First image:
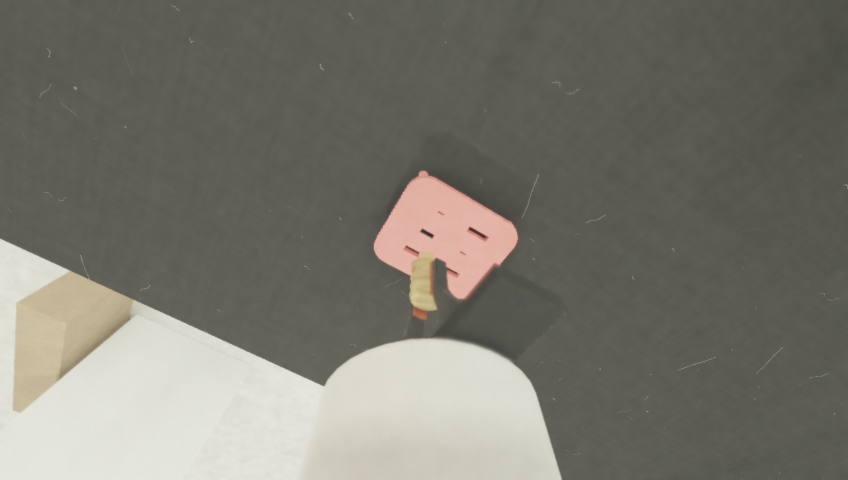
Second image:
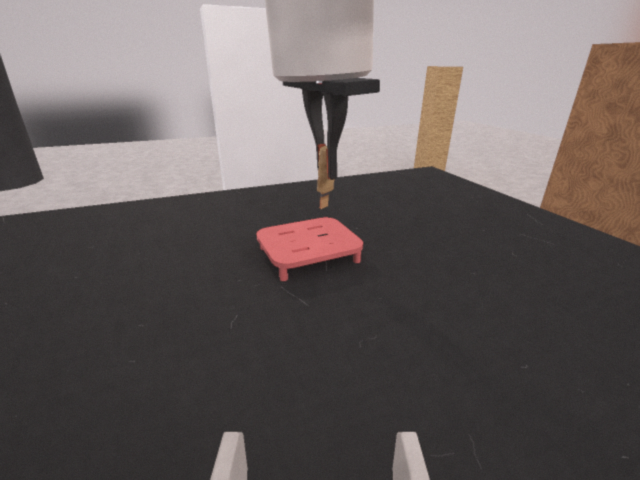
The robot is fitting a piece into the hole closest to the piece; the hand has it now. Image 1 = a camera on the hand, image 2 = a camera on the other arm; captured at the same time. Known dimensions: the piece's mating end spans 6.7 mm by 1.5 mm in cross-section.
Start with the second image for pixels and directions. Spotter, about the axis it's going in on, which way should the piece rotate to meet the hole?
Clockwise
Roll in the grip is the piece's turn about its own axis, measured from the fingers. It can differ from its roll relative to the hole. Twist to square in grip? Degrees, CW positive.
+20°
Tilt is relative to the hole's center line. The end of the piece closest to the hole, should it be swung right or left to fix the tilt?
It should be swung right.
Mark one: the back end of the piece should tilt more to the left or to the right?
left
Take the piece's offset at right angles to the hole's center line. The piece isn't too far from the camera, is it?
No, it isn't.
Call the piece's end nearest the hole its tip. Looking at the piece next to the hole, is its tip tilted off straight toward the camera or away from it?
Its tip is tilted off away from the camera.
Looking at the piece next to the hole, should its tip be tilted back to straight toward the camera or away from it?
Its tip should be tilted back toward the camera.
